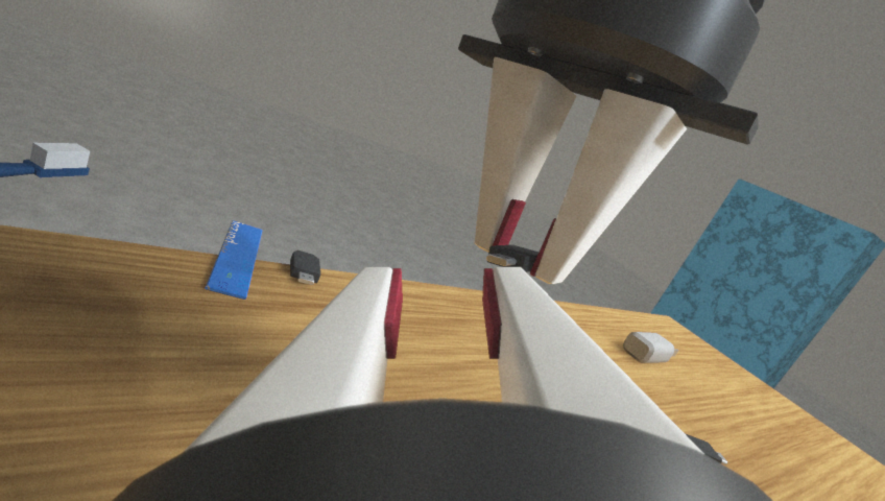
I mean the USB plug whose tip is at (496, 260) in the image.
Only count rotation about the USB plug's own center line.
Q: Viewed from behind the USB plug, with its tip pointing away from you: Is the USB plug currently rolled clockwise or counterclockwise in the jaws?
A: clockwise
